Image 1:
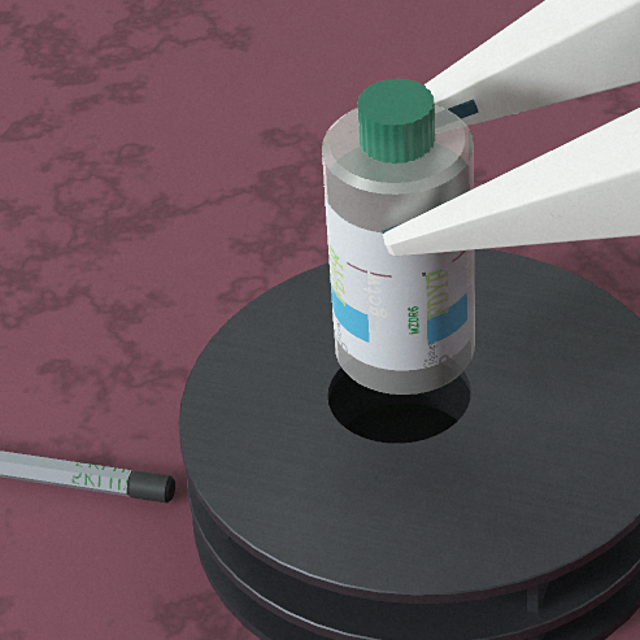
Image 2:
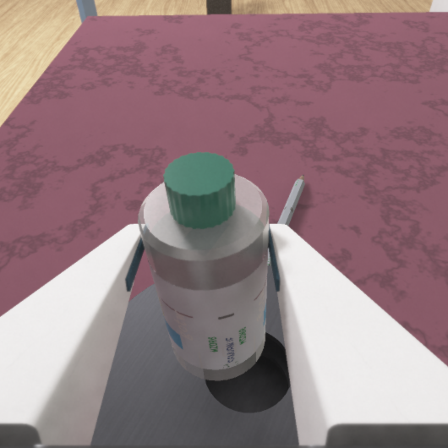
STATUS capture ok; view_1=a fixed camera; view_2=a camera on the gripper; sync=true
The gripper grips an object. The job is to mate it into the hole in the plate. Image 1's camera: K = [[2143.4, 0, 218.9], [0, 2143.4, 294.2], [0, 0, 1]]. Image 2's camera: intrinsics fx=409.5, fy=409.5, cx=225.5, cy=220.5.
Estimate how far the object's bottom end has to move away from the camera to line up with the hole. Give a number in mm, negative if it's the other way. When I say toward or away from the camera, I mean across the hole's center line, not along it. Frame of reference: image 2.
1.1
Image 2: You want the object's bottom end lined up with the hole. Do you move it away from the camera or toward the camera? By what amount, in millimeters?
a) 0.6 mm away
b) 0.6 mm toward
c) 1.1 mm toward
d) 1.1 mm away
d
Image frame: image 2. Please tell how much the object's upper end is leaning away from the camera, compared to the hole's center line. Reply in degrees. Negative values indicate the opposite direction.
-1
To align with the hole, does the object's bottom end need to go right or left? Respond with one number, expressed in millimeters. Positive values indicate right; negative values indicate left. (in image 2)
12.6
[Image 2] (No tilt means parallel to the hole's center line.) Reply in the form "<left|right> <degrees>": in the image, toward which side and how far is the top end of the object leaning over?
left 2
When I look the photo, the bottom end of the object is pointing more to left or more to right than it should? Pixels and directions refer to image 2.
right
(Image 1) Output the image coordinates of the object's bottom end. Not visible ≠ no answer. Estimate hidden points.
(404, 350)
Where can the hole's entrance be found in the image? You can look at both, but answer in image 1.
(399, 393)
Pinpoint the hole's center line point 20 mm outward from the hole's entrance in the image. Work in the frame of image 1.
(396, 341)
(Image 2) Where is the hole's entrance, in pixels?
(247, 367)
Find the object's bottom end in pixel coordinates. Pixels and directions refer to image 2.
(218, 337)
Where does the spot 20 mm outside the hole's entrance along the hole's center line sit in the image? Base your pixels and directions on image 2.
(248, 345)
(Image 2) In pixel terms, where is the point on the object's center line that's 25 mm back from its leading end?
(214, 303)
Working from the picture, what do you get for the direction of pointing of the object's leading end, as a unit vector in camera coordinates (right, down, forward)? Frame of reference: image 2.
[0.05, 0.72, 0.70]
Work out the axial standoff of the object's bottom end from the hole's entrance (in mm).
27.8 mm
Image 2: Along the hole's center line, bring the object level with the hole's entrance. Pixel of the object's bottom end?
(220, 369)
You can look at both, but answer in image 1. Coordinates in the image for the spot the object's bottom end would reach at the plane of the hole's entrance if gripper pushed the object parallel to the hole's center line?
(409, 422)
